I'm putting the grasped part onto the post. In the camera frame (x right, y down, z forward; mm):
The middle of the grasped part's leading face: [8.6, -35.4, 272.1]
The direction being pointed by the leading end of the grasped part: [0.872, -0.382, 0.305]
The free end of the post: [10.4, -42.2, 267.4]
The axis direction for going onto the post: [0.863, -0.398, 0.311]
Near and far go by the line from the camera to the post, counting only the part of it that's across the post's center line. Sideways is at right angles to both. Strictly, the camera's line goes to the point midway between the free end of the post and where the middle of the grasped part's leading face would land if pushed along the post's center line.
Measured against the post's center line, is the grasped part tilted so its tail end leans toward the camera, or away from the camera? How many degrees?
0°

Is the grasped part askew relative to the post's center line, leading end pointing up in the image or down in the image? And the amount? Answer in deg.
1° down

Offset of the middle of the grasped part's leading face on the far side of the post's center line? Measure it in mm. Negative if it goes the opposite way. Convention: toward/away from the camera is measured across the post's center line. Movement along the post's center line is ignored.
5.1

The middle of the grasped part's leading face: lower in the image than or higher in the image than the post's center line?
Lower
